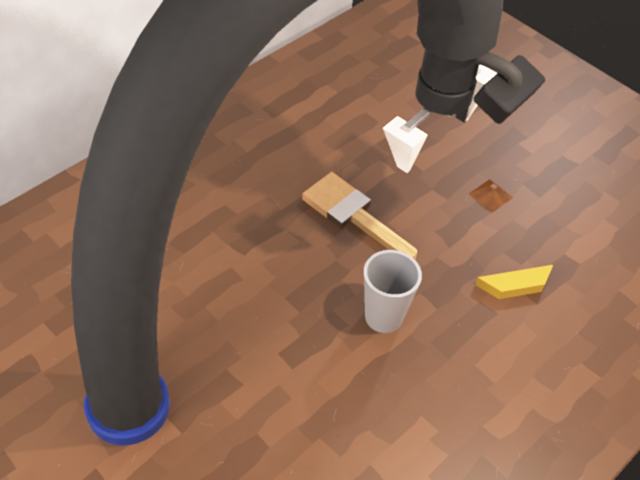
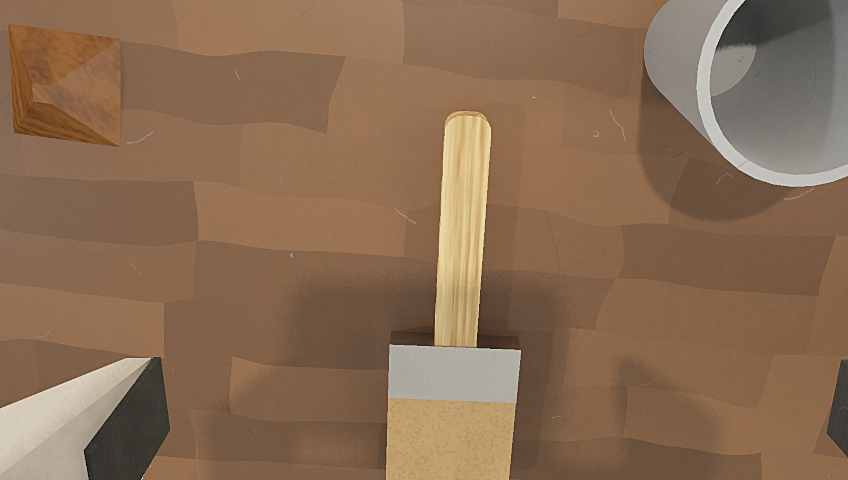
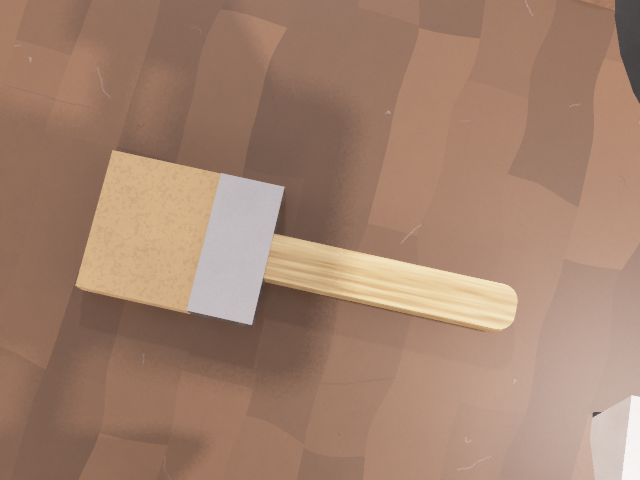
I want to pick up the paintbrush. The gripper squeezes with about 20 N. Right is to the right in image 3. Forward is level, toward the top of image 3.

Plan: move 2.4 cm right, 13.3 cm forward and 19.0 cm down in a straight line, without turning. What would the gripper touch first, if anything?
Nothing
